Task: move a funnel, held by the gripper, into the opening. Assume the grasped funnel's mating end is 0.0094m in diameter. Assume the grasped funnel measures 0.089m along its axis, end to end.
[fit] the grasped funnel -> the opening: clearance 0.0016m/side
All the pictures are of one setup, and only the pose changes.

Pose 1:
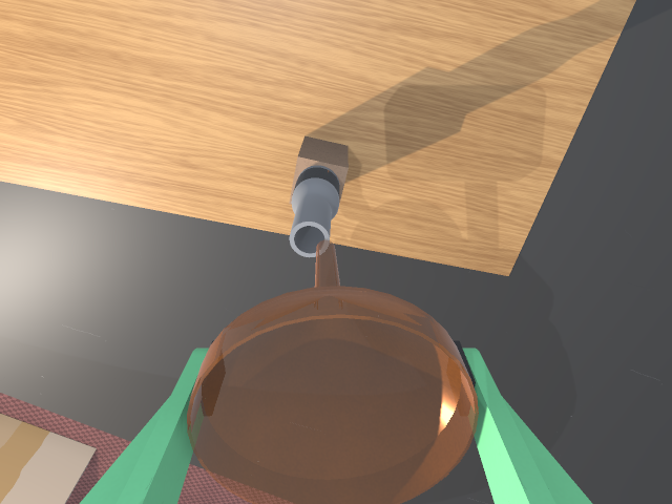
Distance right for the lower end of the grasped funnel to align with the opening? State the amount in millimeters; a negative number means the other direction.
-7
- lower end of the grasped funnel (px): (325, 248)

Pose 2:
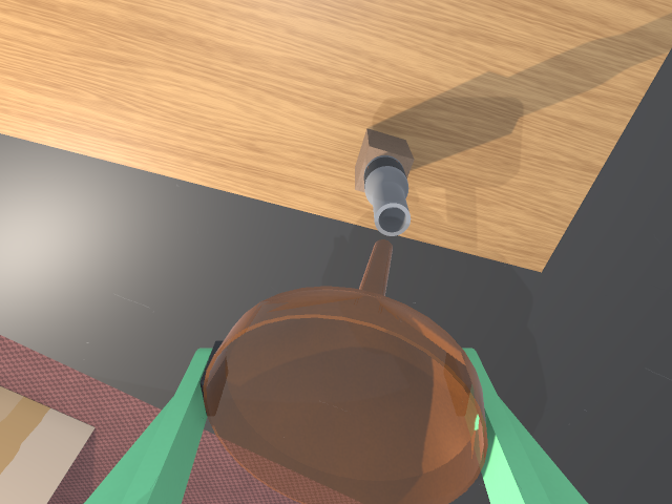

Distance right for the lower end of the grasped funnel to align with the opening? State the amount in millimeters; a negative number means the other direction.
6
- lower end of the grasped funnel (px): (383, 247)
